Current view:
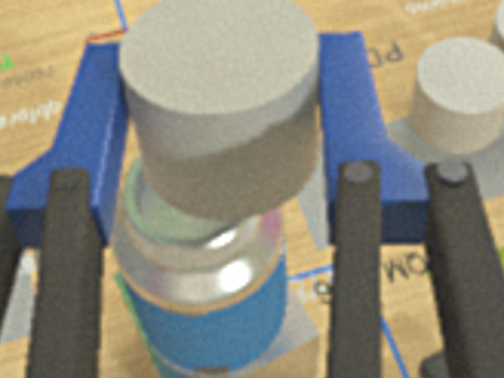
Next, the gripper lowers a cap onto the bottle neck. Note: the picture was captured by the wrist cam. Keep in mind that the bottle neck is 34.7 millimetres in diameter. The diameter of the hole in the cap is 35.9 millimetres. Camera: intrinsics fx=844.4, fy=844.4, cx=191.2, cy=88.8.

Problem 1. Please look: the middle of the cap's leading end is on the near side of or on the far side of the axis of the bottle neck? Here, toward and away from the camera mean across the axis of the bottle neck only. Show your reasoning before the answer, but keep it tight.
Lower end at (229, 151), bottle neck at (189, 186)
Gap along the axis ≈ 28.4 mm
Pushed straight on, it lands at (236, 211)
Its miss has a component of 32.1 px to the near side
Scale that way ≈ 3.55 px/mm
Offset = 32.1 / 3.55 = 9.0 mm
=> Near side
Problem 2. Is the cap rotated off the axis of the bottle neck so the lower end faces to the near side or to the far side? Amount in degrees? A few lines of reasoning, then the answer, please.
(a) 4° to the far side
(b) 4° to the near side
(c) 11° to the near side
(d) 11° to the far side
If it were straight, the cap would be seen about 32° from end-on
It's seen about 43° from end-on
Its top leans 43 - 32 = 11° to the far side, so its lower end points to the near side
=> c
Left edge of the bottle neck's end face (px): (124, 197)
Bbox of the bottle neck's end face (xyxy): [123, 132, 254, 247]
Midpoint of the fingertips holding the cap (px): (223, 59)
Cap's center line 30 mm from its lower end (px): (217, 46)
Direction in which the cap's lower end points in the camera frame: [0.11, 0.73, 0.68]
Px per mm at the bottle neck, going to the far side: 3.5
